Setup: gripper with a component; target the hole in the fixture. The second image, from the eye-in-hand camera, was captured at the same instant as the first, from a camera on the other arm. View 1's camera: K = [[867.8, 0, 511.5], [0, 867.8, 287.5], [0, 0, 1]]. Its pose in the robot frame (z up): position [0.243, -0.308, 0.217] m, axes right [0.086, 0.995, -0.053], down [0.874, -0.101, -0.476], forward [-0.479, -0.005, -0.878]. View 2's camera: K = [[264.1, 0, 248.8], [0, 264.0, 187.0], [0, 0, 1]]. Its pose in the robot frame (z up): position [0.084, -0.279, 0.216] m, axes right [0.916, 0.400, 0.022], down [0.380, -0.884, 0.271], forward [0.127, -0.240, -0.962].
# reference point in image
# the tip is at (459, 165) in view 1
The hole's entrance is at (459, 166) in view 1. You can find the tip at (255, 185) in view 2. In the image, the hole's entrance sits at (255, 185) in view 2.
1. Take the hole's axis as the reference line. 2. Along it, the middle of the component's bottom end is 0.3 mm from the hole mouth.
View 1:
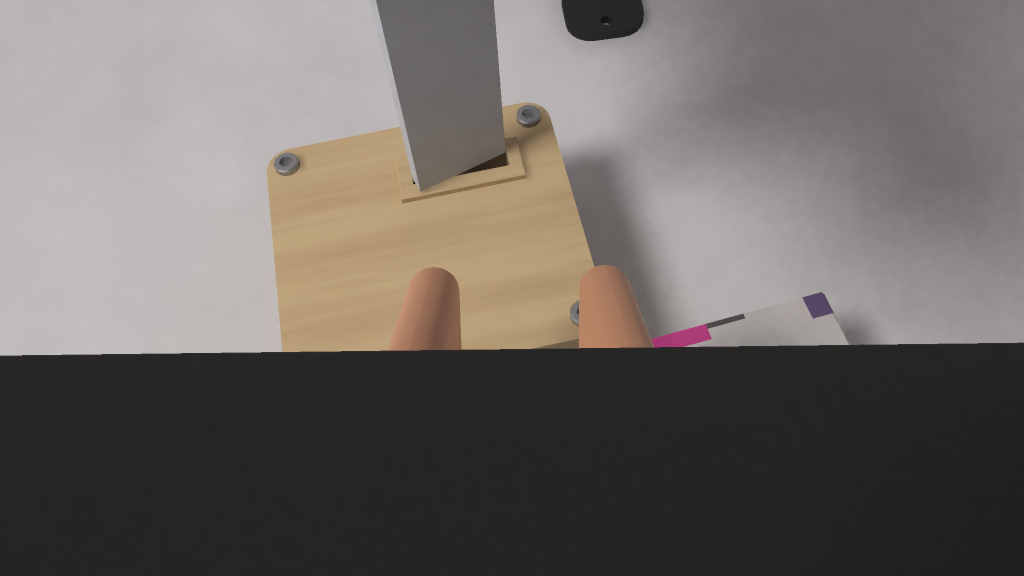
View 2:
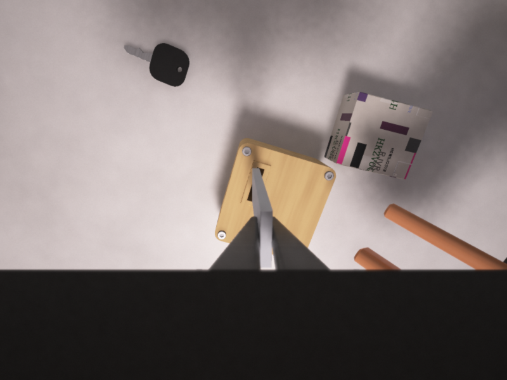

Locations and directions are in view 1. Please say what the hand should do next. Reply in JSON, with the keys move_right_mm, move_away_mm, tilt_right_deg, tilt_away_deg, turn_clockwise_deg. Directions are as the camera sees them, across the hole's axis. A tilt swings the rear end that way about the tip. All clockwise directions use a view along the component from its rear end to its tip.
{"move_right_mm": 0.1, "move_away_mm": 0.0, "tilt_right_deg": -1, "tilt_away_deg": 0, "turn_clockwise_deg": 17}
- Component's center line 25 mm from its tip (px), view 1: (448, 99)
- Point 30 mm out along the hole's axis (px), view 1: (445, 84)
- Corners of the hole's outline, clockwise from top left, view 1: (410, 167), (505, 148), (509, 165), (413, 184)
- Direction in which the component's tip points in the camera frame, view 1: [0.04, 0.48, 0.88]
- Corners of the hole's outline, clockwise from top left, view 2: (257, 167), (264, 169), (254, 202), (246, 200)
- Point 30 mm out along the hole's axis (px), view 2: (257, 198)
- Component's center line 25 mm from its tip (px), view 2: (257, 195)
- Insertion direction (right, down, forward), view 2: [-0.02, -0.27, 0.96]
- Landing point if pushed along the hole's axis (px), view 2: (255, 185)
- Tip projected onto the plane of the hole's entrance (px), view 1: (459, 166)
